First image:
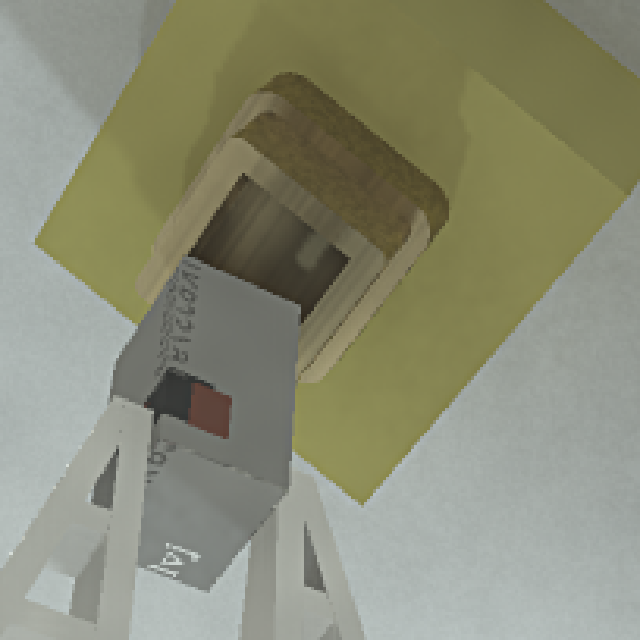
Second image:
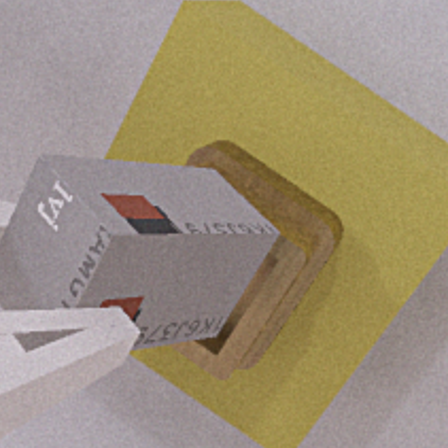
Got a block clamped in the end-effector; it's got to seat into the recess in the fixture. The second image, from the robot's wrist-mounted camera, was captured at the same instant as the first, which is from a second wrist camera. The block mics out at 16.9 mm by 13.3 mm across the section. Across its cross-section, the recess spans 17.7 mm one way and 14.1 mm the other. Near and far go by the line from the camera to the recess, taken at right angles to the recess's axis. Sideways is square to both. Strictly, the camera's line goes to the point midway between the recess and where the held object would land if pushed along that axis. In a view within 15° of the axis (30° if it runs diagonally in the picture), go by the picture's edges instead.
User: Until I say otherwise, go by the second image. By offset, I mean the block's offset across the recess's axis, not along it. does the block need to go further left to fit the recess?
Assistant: yes

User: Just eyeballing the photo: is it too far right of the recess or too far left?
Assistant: It's too far right.

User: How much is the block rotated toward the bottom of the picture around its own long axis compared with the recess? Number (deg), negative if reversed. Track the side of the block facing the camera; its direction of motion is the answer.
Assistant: -1

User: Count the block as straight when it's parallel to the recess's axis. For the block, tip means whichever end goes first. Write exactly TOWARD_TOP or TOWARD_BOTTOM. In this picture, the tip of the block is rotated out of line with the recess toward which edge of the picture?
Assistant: TOWARD_BOTTOM

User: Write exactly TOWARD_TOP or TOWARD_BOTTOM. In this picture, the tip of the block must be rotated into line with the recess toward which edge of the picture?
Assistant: TOWARD_TOP

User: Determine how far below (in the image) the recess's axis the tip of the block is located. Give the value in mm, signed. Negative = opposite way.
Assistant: -5.5

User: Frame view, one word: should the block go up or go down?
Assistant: down

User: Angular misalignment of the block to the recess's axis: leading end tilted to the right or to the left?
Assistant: Right

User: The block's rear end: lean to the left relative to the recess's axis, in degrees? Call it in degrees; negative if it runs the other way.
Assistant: +20
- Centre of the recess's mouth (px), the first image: (255, 273)
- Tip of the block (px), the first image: (206, 333)
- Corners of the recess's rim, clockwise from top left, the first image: (242, 171), (351, 259), (268, 369), (165, 287)
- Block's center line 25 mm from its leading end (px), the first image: (186, 506)
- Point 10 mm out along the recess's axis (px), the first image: (214, 314)
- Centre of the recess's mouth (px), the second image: (204, 280)
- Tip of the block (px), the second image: (215, 253)
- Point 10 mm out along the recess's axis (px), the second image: (175, 305)
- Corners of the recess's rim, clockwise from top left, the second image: (191, 199), (279, 259), (216, 356), (135, 299)
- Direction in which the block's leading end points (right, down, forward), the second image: [0.55, -0.06, 0.83]
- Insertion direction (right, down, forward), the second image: [0.24, -0.32, 0.92]
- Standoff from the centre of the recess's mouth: 4.7 mm
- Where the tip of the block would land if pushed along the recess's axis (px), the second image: (228, 243)
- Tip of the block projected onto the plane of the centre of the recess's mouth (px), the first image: (225, 314)

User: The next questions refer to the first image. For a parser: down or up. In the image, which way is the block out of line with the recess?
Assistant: down

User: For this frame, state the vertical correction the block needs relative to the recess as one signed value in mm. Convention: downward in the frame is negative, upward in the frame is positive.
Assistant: +0.8 mm

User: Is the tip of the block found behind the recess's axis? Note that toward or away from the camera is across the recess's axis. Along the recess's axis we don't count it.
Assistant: Yes

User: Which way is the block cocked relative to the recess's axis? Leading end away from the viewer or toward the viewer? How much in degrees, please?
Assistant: Away, 3 degrees
